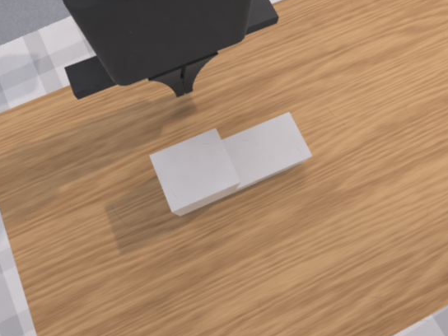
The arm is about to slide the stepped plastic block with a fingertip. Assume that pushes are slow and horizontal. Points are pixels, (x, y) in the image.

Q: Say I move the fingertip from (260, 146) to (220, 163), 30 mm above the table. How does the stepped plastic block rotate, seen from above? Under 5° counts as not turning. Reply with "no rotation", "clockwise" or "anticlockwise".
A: no rotation
